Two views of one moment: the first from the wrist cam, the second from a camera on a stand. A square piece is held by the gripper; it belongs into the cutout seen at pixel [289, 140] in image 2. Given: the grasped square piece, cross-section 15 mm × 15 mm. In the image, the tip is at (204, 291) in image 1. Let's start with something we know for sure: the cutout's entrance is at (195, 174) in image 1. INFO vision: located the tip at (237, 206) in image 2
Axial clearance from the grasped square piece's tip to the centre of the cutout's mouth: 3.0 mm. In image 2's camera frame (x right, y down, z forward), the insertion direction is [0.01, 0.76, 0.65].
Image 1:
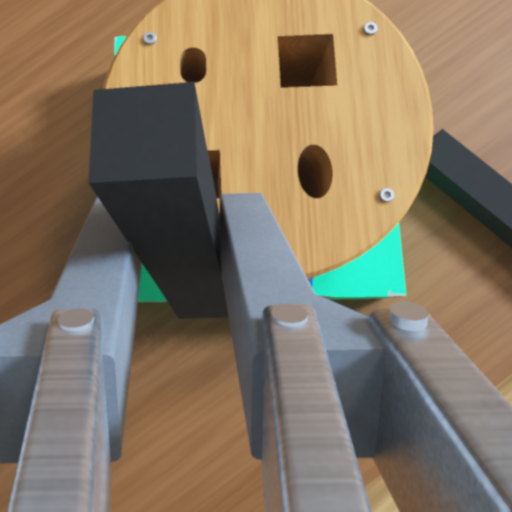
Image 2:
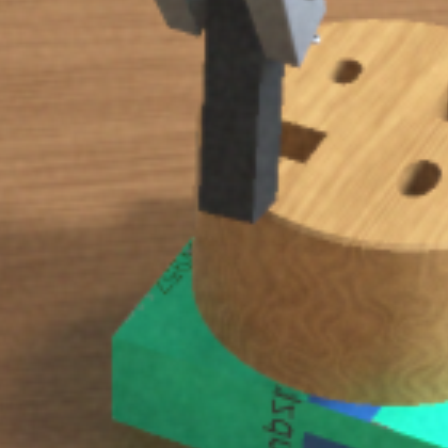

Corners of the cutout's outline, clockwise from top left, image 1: (170, 151), (220, 149), (221, 198), (171, 199)
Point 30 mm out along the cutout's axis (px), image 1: (193, 147)
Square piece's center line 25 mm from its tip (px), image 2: (242, 114)
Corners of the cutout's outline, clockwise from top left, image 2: (275, 117), (328, 133), (304, 164), (250, 147)
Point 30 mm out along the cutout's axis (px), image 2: (295, 44)
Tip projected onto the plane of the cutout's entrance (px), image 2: (237, 215)
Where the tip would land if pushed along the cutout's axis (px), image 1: (204, 292)
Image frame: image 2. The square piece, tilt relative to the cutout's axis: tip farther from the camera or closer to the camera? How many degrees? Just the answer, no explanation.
12 degrees closer
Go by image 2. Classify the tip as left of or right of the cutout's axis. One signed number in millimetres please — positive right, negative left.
-12.4
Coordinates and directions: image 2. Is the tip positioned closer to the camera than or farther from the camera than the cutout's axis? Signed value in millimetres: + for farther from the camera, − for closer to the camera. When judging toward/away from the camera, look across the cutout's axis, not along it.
-33.5
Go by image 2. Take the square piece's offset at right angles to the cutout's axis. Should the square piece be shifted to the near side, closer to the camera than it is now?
No
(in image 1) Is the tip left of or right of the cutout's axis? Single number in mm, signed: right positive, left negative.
2.1
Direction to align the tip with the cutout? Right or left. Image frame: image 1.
Left
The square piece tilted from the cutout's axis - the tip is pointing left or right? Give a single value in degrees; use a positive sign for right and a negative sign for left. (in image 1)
5
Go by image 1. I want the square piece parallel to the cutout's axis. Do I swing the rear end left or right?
Right
